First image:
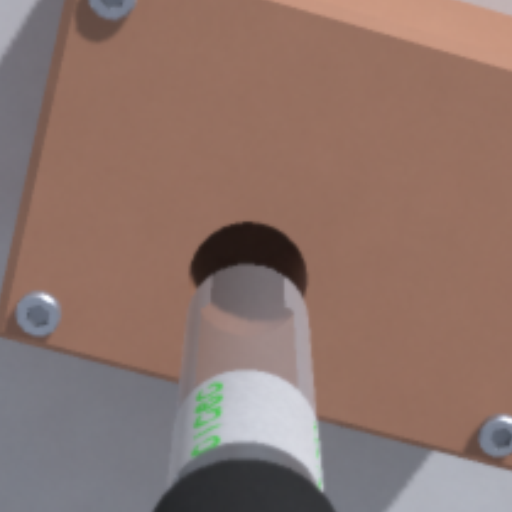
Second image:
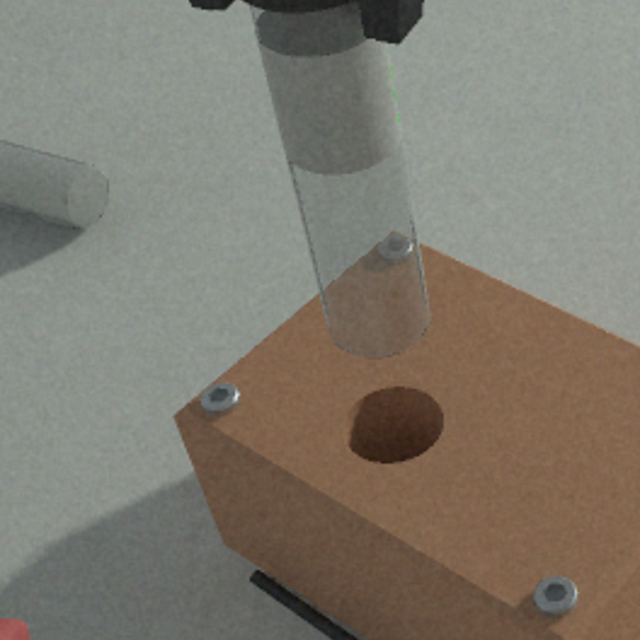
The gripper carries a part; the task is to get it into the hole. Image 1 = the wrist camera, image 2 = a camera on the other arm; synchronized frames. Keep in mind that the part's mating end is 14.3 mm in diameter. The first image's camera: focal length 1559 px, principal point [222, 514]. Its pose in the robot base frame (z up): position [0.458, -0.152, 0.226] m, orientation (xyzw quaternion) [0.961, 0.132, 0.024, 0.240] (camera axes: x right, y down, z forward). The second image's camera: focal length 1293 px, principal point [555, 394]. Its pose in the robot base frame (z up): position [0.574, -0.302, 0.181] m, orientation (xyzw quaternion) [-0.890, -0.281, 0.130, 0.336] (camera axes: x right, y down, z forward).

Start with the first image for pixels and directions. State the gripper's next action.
Shift the part 1.8 mm further from the camera. Then slide it straight in.

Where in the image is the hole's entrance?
[247, 279]

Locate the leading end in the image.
[247, 320]

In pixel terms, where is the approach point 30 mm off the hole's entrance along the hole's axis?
[246, 370]

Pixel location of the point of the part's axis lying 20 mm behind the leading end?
[246, 388]

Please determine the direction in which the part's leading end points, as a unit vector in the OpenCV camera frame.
[0.02, -0.47, 0.88]

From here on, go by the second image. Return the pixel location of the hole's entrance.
[393, 424]

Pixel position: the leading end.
[380, 325]

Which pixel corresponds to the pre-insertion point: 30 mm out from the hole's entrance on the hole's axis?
[362, 276]

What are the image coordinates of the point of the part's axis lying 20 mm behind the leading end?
[358, 215]

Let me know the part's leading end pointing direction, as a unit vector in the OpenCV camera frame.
[0.04, 0.67, 0.74]

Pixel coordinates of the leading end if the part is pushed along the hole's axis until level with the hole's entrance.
[398, 415]

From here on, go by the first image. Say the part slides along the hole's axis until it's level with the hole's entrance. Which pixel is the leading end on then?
[247, 266]
